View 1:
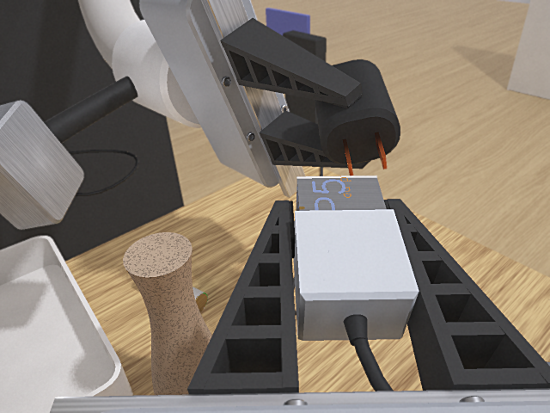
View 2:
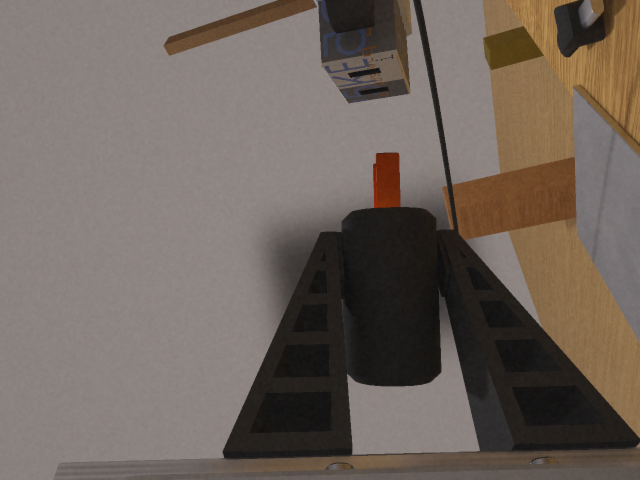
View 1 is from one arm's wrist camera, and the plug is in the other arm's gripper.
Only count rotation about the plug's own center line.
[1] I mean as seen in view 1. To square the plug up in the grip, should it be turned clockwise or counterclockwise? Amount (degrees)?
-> 3 degrees counterclockwise
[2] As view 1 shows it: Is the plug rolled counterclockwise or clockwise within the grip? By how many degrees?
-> 3 degrees clockwise
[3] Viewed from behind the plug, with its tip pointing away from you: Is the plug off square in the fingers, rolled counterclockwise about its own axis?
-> Yes
